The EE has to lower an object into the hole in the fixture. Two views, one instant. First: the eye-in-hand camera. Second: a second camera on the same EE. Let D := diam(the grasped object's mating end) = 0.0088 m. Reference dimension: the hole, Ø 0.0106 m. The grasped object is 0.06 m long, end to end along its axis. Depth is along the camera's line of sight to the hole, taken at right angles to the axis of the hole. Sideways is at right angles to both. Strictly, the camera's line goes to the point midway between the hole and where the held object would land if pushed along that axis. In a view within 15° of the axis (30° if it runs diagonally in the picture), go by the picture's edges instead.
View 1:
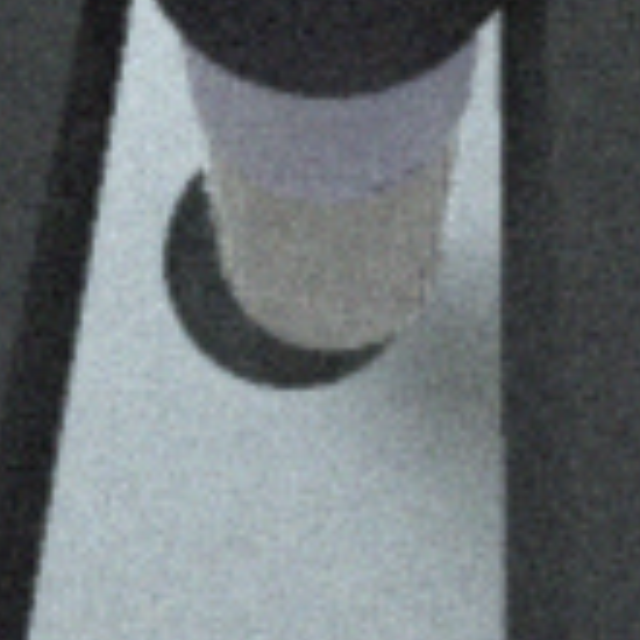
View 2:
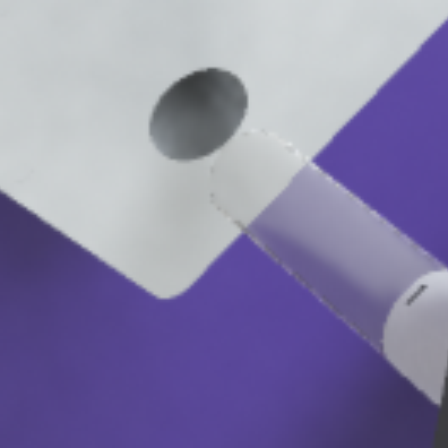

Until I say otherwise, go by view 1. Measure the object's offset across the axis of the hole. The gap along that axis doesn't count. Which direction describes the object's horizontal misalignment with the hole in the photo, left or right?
Right

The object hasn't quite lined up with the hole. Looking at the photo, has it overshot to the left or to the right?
It has overshot to the right.

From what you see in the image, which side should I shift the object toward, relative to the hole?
The left

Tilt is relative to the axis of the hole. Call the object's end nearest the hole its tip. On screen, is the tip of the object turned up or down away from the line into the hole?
down

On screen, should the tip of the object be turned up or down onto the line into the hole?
up

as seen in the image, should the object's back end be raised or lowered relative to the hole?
it should be lowered.
